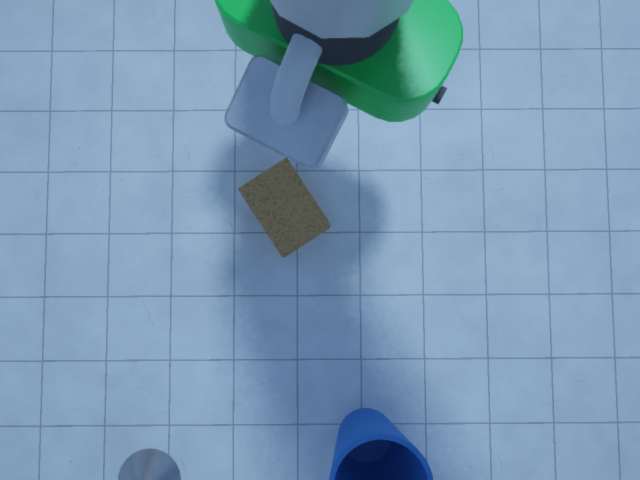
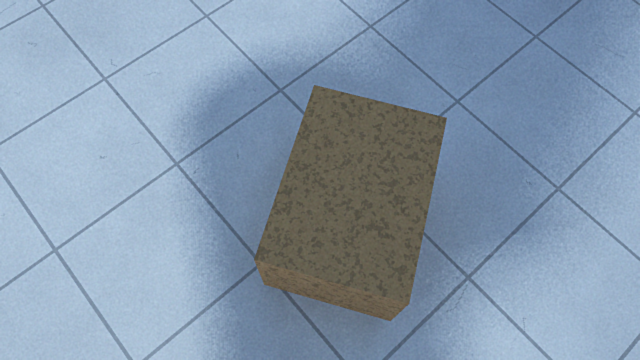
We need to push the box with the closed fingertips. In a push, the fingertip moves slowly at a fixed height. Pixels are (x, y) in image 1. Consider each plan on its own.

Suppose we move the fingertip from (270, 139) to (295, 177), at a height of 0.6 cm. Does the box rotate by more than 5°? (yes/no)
yes

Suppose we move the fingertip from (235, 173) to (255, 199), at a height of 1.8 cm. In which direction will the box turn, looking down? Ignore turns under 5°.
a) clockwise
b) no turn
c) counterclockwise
c

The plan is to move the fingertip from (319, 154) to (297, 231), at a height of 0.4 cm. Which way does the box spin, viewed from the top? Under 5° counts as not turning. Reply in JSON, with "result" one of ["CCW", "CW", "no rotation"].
{"result": "CW"}

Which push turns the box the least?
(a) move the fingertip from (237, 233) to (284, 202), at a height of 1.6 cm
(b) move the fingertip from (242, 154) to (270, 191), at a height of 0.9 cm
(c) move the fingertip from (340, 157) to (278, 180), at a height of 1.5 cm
(b)

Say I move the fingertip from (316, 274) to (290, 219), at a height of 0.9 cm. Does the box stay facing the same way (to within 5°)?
Yes.

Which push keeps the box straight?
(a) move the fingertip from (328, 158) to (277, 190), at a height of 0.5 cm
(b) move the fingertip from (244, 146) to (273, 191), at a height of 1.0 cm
(b)
